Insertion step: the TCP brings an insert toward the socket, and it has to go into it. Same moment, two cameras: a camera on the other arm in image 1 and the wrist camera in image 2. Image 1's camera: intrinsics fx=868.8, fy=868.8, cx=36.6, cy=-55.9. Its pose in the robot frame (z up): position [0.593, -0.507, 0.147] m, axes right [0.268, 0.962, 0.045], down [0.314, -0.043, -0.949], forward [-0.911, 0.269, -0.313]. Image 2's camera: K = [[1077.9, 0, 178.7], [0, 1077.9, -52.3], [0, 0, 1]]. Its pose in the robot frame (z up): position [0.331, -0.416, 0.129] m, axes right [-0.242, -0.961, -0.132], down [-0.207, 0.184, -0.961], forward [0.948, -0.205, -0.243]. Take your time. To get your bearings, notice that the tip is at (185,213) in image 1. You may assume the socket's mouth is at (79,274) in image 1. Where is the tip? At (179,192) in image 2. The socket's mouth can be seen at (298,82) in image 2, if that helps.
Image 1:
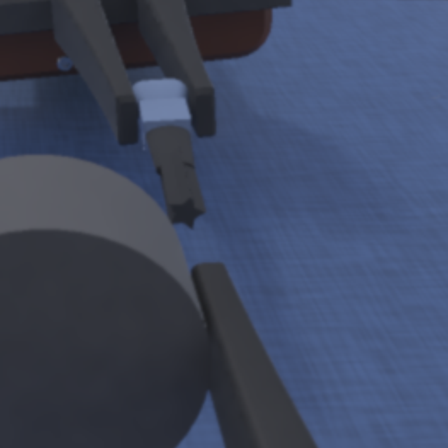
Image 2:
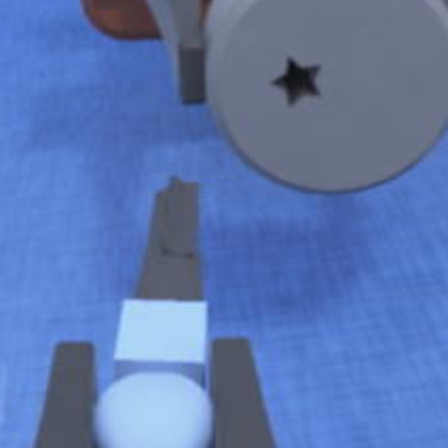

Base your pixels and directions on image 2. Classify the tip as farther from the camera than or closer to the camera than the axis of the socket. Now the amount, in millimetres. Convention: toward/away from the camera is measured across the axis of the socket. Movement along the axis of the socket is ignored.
4.8 mm farther
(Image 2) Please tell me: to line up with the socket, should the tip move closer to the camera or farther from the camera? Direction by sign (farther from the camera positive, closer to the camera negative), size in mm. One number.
-4.8
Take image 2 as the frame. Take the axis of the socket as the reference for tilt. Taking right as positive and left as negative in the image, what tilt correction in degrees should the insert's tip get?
-5°
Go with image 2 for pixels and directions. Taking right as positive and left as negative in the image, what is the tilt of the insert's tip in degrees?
5°
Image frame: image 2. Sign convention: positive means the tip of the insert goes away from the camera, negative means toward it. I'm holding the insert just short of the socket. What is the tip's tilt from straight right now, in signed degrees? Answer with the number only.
-3
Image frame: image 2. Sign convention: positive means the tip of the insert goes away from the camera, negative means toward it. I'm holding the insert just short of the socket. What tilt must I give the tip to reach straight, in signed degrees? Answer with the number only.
3
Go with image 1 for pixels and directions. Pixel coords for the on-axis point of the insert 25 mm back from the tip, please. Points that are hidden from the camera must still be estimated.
(170,146)
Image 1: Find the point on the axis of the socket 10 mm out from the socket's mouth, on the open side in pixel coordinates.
(74,232)
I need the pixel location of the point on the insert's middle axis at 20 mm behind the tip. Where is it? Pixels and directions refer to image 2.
(171,274)
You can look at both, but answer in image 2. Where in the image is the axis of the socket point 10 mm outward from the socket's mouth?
(305,106)
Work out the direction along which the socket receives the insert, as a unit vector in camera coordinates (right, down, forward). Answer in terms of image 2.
[-0.01, -0.25, 0.97]
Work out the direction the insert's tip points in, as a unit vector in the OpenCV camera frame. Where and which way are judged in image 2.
[0.06, -0.32, 0.95]
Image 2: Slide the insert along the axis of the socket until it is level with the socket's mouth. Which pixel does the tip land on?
(178,128)
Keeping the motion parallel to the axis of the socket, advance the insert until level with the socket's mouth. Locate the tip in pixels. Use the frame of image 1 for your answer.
(216,306)
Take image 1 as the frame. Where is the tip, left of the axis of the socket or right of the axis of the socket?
right
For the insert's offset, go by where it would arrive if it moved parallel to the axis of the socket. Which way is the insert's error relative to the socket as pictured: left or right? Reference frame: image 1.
Right
